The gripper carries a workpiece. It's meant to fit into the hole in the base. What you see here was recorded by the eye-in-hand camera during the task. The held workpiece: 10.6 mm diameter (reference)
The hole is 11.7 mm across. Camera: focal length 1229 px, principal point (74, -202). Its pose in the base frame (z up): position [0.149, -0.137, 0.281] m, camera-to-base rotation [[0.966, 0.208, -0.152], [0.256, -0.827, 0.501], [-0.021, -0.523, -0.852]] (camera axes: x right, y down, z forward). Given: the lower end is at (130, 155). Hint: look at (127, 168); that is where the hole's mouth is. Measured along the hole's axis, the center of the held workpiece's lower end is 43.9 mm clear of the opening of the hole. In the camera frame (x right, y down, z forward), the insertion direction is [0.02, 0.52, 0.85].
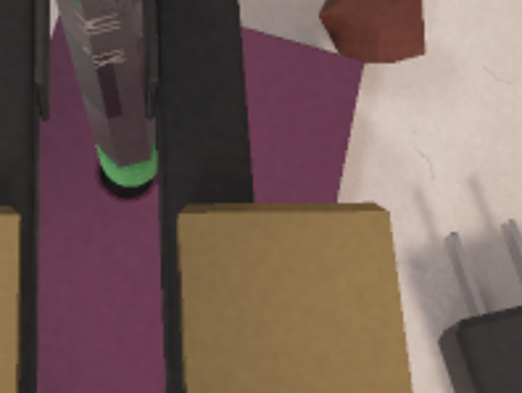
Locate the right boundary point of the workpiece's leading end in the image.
(155, 155)
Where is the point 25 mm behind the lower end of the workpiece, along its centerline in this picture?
(124, 119)
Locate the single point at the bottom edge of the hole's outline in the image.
(127, 197)
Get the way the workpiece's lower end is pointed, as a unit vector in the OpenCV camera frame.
[0.08, 0.48, 0.87]
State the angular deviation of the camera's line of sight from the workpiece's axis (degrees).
13
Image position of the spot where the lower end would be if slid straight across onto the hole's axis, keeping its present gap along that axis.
(130, 101)
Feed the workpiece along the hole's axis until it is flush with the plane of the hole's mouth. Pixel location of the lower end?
(127, 215)
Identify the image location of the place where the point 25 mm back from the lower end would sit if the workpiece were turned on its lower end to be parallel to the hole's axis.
(133, 111)
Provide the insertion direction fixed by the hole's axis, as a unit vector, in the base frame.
[0.00, 0.00, -1.00]
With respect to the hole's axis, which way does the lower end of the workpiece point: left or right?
Right
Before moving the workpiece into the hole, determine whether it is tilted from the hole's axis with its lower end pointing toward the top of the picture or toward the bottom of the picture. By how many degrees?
3 deg up
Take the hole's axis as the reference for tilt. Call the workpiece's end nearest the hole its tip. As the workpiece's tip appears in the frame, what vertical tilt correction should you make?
Tip tilted down
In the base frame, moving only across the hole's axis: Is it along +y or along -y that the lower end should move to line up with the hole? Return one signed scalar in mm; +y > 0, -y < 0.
9
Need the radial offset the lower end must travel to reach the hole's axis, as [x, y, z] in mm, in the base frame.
[-2.2, 9.2, 0.0]
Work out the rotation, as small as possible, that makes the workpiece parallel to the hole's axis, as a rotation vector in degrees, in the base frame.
[-3, 3, 0]
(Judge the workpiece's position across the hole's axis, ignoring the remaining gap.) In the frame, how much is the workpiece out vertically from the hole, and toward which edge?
9 mm, toward the bottom edge
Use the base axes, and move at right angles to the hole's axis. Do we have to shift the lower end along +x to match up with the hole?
No
